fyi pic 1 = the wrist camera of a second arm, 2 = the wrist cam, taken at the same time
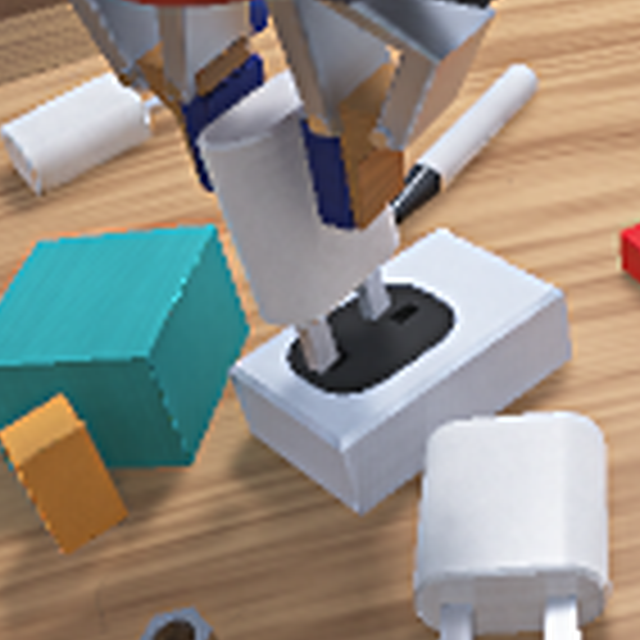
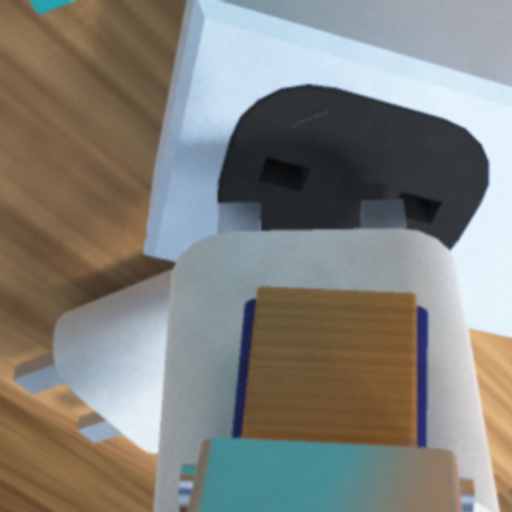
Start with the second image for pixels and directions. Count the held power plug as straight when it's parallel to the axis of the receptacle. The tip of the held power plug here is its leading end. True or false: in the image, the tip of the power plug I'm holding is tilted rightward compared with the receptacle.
False

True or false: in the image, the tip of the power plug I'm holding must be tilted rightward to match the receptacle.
True

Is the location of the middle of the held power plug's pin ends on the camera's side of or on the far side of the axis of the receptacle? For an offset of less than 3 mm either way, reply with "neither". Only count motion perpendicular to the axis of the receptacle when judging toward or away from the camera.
neither

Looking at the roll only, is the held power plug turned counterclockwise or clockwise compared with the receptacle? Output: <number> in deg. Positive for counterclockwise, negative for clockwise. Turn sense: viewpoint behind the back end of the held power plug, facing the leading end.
17

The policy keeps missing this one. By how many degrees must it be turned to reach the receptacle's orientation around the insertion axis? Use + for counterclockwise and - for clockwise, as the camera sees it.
-17°

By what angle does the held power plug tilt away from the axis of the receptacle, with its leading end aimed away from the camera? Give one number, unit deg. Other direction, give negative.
6

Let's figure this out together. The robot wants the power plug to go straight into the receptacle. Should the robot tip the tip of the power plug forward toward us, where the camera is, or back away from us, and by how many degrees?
Forward toward us, 6 degrees.

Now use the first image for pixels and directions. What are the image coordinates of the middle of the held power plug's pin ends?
[351, 338]

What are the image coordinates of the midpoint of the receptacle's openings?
[370, 336]

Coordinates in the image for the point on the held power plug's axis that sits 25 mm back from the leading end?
[322, 250]

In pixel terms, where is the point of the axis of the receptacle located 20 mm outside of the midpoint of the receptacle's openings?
[353, 271]

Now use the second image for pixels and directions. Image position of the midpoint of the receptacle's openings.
[351, 191]

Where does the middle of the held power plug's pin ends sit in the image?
[310, 210]

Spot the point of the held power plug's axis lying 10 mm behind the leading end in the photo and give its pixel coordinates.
[312, 253]

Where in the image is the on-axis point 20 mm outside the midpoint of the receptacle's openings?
[352, 288]

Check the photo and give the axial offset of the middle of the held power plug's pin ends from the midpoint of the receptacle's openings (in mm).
4.4

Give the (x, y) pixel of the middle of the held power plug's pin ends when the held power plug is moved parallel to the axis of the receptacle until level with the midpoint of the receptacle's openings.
[310, 190]

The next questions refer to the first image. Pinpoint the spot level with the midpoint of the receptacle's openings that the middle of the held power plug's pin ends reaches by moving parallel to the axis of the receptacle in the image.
[355, 352]

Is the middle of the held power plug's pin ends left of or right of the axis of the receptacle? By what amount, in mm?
4.6 mm left

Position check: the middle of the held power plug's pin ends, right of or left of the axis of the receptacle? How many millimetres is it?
4.6 mm left

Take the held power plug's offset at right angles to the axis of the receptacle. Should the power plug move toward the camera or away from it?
away

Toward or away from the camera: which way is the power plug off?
Toward the camera

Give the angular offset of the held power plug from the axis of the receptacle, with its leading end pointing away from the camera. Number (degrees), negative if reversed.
-6

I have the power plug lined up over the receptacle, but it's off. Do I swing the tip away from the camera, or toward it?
Away from the camera.
